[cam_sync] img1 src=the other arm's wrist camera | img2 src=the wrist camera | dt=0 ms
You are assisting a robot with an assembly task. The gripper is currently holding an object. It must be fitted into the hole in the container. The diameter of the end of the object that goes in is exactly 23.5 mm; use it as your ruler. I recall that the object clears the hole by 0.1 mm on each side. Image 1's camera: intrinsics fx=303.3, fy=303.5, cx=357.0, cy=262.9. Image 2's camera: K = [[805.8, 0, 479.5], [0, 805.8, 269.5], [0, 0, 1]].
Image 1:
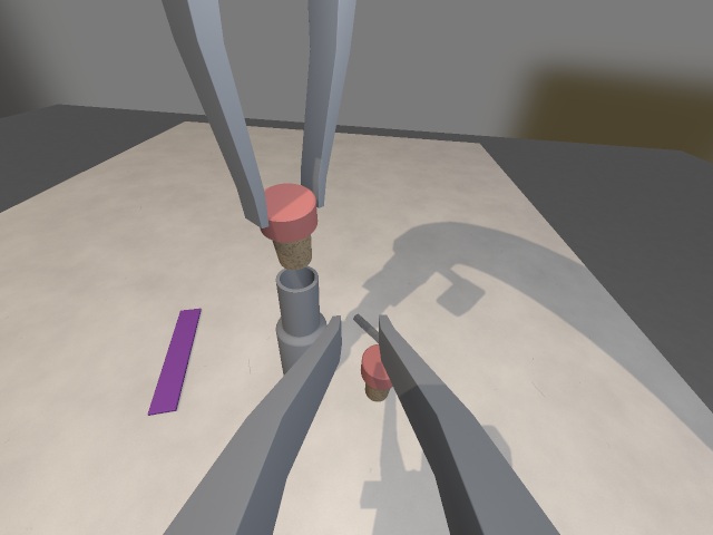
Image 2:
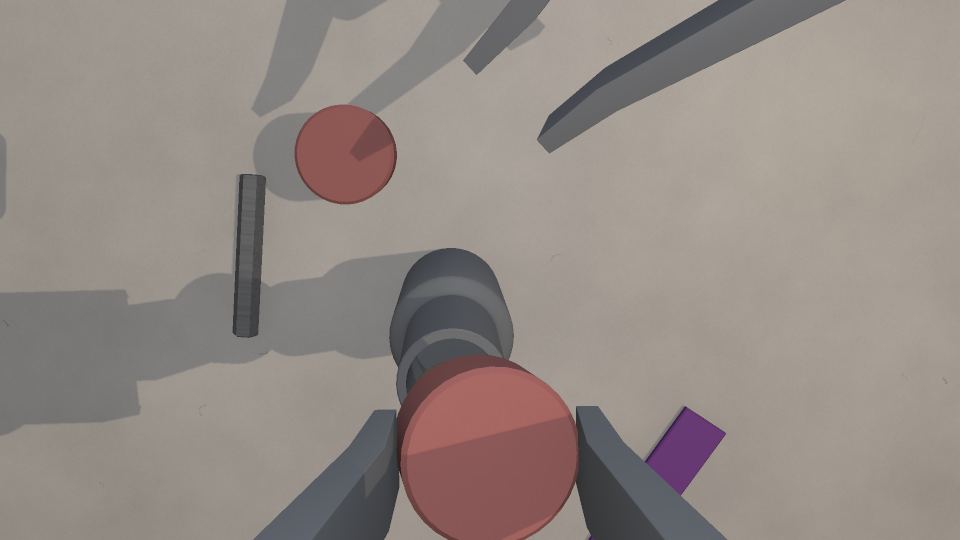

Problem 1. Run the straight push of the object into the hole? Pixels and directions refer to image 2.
Not yet. Tilt the object's back end 9 degrees left and 6 degrees to the far side, pivoting on its tip. Then guide it straight in.
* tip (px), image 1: (295,257)
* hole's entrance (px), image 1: (297,277)
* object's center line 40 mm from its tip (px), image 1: (286,208)
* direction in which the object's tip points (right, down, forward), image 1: [-0.03, 0.66, 0.75]
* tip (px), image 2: (453,405)
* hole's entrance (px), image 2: (452,383)
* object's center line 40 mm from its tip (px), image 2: (487,450)
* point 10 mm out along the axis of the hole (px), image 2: (452,396)
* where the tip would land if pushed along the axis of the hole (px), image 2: (452,384)
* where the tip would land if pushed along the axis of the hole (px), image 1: (297,277)
